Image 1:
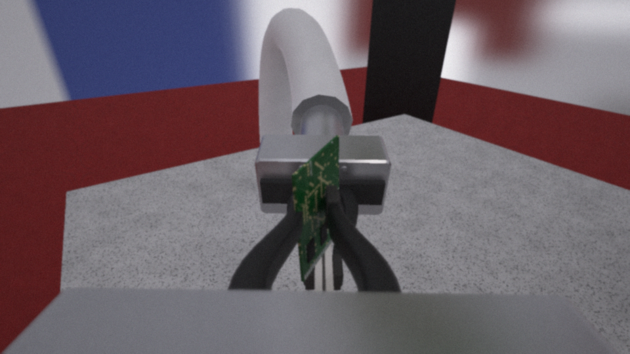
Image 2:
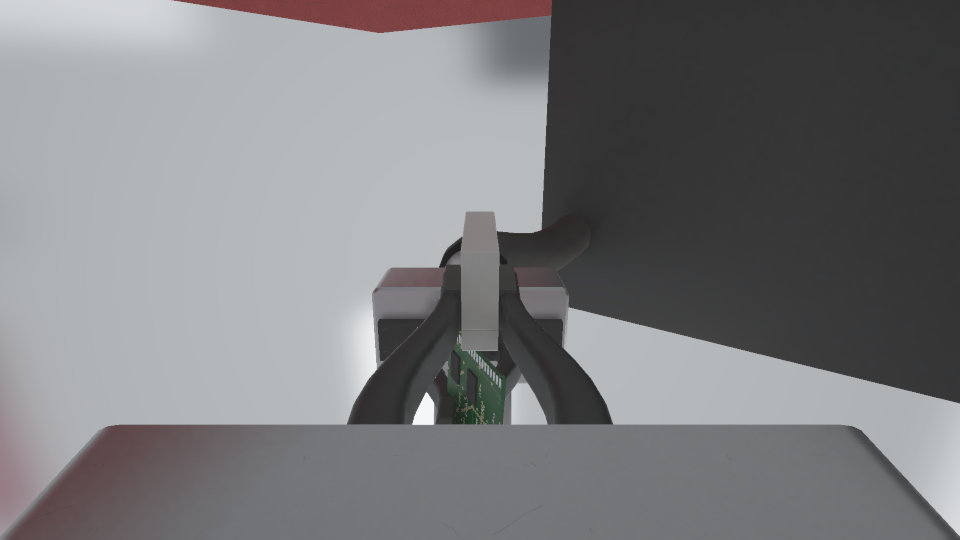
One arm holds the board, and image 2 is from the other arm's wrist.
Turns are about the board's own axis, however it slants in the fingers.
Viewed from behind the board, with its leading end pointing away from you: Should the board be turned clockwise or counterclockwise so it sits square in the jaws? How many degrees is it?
29° counterclockwise
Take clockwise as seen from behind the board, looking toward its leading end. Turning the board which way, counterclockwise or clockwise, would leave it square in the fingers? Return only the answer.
Counterclockwise
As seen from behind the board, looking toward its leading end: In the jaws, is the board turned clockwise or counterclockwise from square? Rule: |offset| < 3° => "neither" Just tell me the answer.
Clockwise
